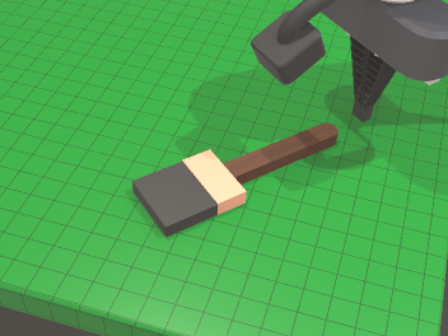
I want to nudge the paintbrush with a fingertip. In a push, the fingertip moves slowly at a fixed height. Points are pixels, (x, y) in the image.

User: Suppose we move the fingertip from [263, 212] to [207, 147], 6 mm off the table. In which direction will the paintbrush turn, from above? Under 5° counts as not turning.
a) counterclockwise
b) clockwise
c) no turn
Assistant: a
